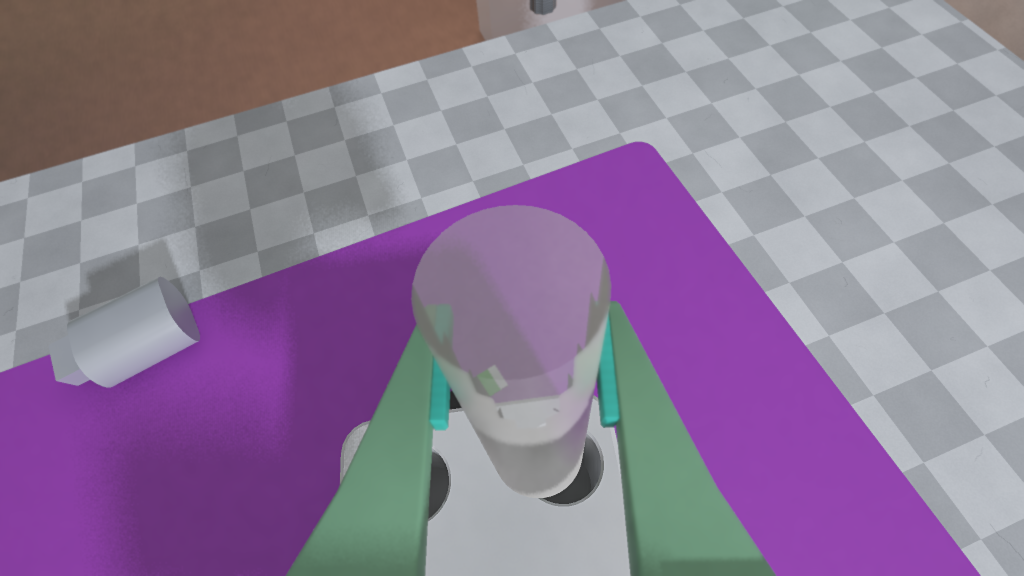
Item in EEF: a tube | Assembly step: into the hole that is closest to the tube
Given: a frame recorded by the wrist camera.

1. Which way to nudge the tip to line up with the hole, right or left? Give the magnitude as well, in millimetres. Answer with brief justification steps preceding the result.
Tip at (537, 451), hole at (561, 461)
Gap along the axis ≈ 27.7 mm
Pushed straight in, it lands at (538, 470)
Its miss has a component of 23.9 px left
Scale that way ≈ 3.1 px/mm
Offset = 23.9 / 3.1 = 7.7 mm
So: 7.7 mm right
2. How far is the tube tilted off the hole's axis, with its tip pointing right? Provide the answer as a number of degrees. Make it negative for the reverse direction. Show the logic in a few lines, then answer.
Tip at (537, 451)
50 mm back along its center line: (528, 395)
If it were straight, that would be at (535, 395)
The difference has a component of 7.4 px left
At about 5.11 px/mm, that's 7.4 / 5.11 = 1.4 mm
Its rear end leans asin(1.4 / 50) = 2° that way, so its tip points right
So: 2
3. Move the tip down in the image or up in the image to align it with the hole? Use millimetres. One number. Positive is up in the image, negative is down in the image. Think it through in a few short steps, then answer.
Tip at (537, 451), hole at (561, 461)
Gap along the axis ≈ 27.7 mm
Pushed straight in, it lands at (538, 470)
Its miss has a component of 8.4 px down in the image
Scale that way ≈ 3.21 px/mm
Offset = 8.4 / 3.21 = 2.6 mm
So: 2.6
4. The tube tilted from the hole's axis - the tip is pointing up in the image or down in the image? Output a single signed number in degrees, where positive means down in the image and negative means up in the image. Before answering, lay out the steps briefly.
Tip at (537, 451)
50 mm back along its center line: (528, 395)
If it were straight, that would be at (535, 395)
The difference has a component of 0.3 px down in the image
At about 4.96 px/mm, that's 0.3 / 4.96 = 0.1 mm
Its rear end leans asin(0.1 / 50) = 0° that way
So: 0
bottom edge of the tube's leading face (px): (538, 493)
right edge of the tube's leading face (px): (577, 450)
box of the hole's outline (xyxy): [522, 422, 601, 503]
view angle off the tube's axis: 12°
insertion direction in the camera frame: [0.05, 0.49, 0.87]
